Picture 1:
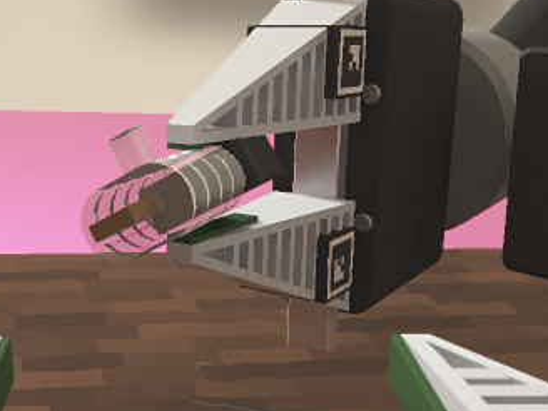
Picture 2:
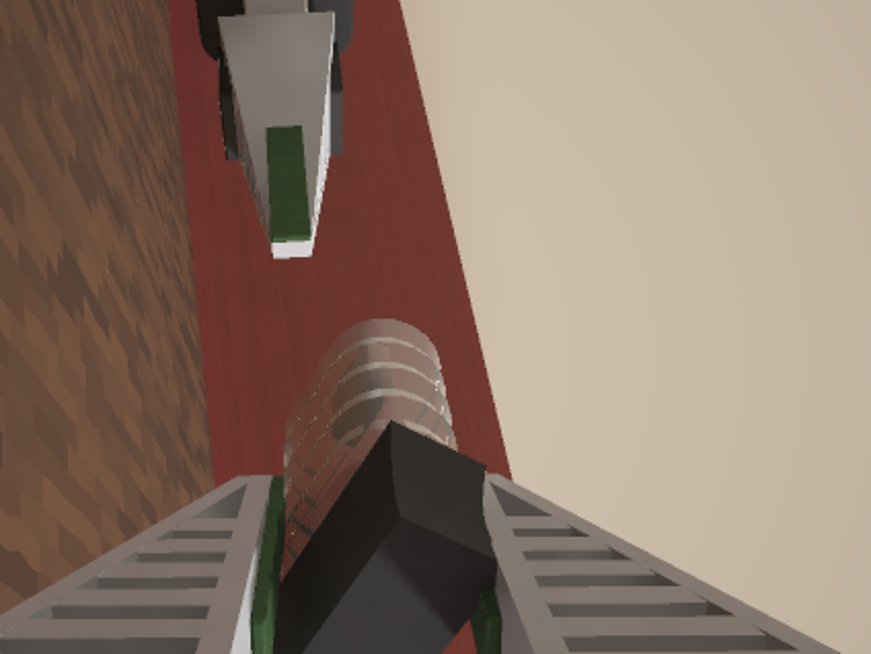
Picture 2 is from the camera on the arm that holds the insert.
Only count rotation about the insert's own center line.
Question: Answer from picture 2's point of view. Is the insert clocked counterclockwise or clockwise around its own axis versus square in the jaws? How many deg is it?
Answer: Clockwise, 30 degrees
